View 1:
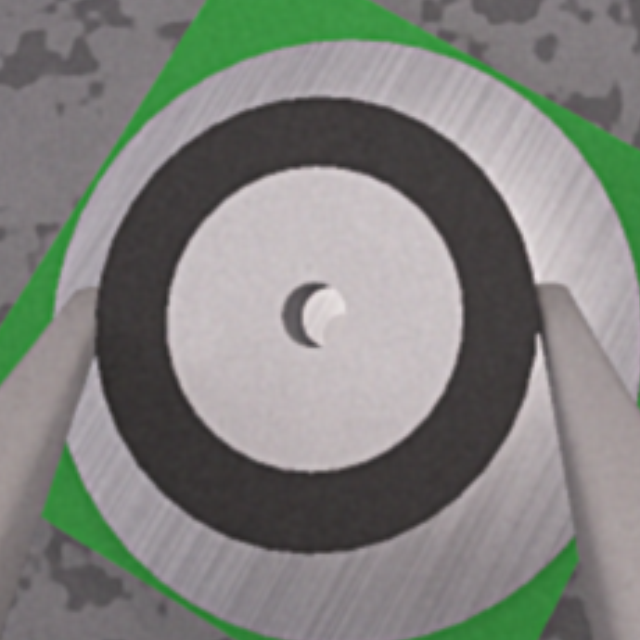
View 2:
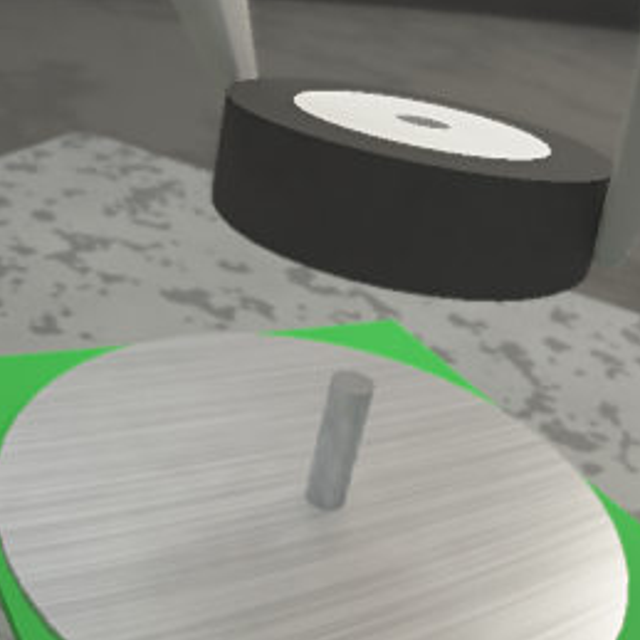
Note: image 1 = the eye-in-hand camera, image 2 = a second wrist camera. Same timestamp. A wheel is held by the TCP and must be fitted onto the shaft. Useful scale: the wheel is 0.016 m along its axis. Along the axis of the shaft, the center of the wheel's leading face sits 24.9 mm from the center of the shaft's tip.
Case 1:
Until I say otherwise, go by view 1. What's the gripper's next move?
Swing the wheel's rear end 4° right and 2° down in the image, pivoting on its leading end. Shift the wheel 3.2 mm down in the image. Then push it straight on.
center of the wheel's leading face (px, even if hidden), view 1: [332, 317]
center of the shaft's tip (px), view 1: [343, 335]
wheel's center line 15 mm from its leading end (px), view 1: [314, 314]
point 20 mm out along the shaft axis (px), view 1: [333, 340]
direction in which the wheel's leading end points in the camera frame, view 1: [0.07, 0.23, 0.97]
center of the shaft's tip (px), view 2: [353, 382]
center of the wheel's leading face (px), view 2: [401, 226]
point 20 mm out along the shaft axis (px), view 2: [383, 263]
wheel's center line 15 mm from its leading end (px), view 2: [422, 125]
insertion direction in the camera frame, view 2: [-0.25, 0.91, 0.33]
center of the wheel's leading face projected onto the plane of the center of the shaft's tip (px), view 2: [363, 374]
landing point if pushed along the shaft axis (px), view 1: [344, 314]
